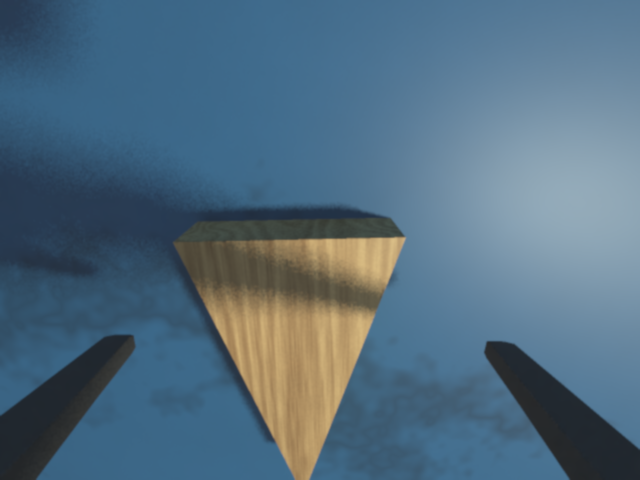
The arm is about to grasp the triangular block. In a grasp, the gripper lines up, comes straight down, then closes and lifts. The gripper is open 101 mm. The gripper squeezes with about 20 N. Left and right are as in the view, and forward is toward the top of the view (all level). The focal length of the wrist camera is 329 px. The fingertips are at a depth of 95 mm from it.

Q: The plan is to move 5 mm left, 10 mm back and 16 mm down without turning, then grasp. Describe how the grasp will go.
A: It's held firmly, and lifts cleanly.

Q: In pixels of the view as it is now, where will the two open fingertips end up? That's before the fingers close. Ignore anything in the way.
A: [148, 336] and [443, 341]

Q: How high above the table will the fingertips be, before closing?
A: 17 mm
